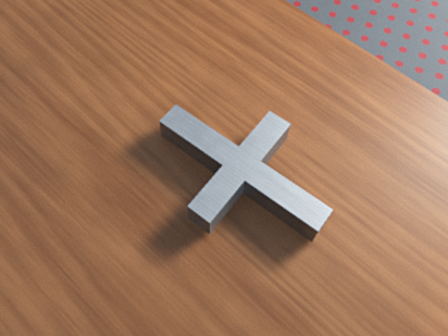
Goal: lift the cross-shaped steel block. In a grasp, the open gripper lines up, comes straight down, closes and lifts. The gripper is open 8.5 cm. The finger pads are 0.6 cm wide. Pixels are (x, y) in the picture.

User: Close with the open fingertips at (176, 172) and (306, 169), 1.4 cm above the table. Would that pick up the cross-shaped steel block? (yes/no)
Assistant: yes
